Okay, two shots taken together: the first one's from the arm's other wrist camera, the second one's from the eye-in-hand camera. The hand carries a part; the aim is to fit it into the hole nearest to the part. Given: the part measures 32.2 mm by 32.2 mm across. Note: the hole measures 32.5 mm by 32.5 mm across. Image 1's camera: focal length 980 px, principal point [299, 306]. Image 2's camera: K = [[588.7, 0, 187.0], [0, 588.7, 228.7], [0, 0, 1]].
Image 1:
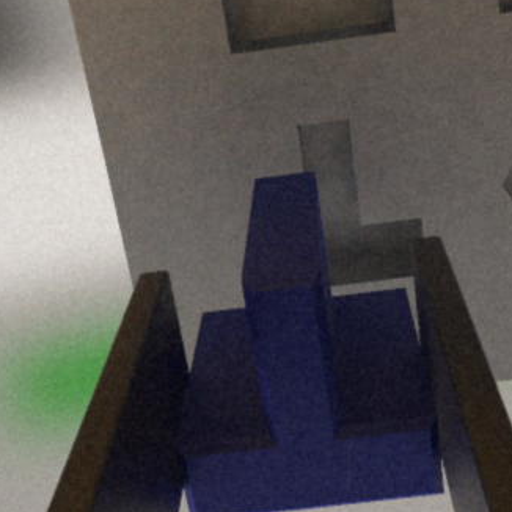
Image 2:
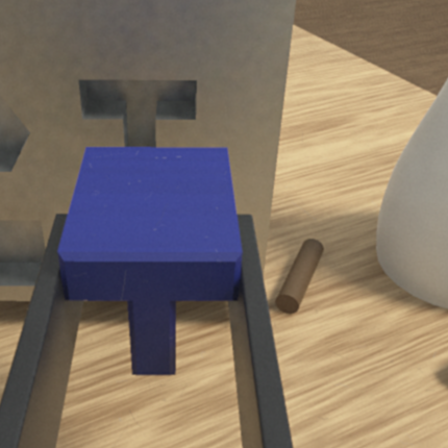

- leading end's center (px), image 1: [299, 270]
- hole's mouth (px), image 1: [333, 206]
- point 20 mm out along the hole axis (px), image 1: [337, 244]
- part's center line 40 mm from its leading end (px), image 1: [299, 398]
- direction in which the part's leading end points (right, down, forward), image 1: [0.00, -0.42, 0.91]
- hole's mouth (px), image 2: [139, 133]
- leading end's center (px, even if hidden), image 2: [158, 203]
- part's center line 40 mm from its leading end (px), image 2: [152, 318]
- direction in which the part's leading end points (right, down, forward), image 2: [-0.01, -0.59, 0.81]
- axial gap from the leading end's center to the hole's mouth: 34 mm
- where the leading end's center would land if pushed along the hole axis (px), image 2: [161, 138]
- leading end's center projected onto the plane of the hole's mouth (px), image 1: [299, 202]

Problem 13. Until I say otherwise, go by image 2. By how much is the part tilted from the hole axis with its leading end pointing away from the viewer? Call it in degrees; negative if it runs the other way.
0.3

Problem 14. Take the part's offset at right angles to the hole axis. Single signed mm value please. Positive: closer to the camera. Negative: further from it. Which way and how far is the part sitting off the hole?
-1

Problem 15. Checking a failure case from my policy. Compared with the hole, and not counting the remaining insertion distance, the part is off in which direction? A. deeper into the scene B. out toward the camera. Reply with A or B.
A

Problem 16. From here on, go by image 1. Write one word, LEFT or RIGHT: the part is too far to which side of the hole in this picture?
LEFT

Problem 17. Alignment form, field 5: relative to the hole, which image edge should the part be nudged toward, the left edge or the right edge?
Right edge

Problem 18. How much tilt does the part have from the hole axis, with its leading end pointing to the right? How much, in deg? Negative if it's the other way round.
0.0
